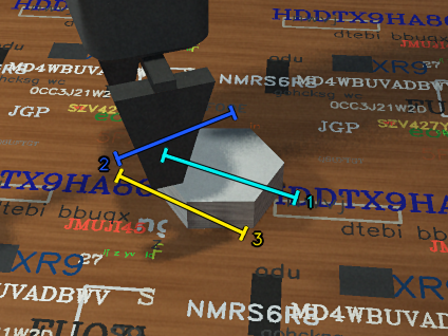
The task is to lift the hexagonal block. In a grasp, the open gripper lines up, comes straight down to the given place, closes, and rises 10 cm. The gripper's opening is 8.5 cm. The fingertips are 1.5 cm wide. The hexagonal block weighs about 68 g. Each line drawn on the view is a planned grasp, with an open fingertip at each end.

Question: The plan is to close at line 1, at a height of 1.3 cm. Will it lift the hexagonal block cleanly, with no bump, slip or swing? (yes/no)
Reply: yes
